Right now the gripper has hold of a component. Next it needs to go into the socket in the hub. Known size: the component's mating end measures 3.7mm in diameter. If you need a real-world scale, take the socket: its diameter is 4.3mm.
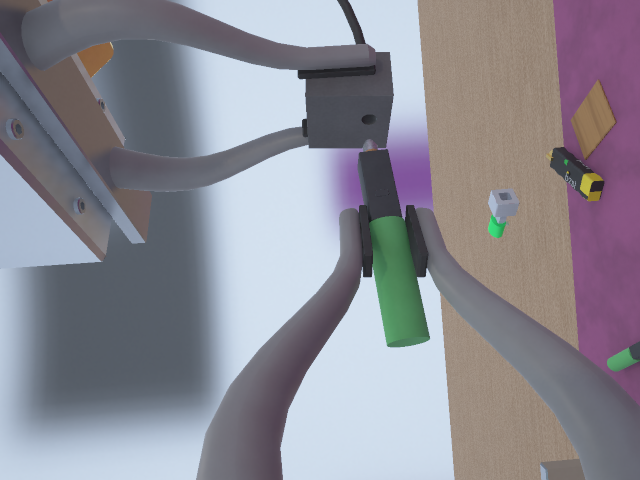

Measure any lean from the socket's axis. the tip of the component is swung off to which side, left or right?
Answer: left
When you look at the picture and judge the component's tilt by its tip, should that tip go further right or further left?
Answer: The tip should go further right.
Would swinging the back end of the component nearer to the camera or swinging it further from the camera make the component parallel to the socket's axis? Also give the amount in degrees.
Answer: 5.7° nearer
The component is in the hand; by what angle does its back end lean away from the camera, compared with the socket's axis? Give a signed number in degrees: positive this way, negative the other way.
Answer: +5.7
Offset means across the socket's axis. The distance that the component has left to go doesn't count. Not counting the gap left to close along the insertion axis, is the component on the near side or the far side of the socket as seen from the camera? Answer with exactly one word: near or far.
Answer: near
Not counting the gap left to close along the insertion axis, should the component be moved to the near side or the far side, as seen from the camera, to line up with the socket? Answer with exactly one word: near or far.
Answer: far
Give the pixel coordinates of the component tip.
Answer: (368, 141)
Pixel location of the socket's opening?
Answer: (369, 119)
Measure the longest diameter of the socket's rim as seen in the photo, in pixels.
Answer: 15
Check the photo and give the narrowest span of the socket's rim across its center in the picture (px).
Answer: 10
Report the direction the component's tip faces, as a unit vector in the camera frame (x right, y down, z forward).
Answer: [-0.13, -0.91, 0.40]
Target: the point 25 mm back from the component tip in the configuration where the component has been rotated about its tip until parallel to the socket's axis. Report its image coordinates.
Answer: (373, 227)
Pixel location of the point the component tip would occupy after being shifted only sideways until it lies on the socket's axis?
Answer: (371, 157)
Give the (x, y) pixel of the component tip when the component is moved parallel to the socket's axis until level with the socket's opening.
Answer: (366, 102)
